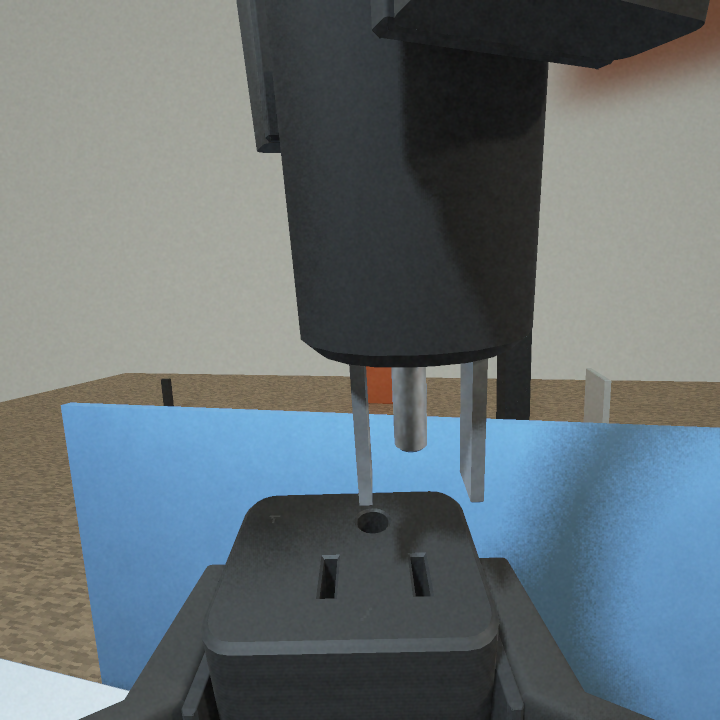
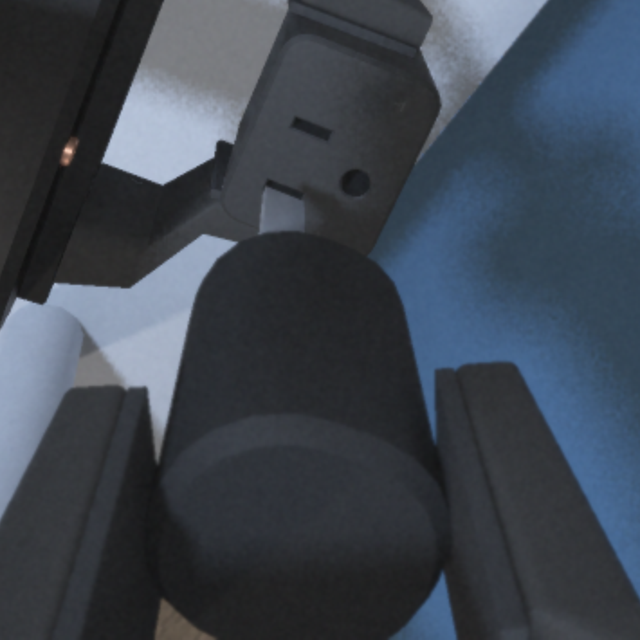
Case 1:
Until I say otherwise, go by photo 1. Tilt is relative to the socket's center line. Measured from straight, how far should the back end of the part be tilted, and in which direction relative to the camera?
2°, toward the camera
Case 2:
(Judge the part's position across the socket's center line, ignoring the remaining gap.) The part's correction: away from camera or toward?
Away from the camera.
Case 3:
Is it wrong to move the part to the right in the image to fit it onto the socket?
Yes
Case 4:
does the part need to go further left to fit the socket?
yes
